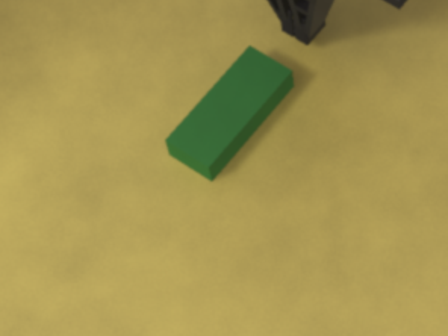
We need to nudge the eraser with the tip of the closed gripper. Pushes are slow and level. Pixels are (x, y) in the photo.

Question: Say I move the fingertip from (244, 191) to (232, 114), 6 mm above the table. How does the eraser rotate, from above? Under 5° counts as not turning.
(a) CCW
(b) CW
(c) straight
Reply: b
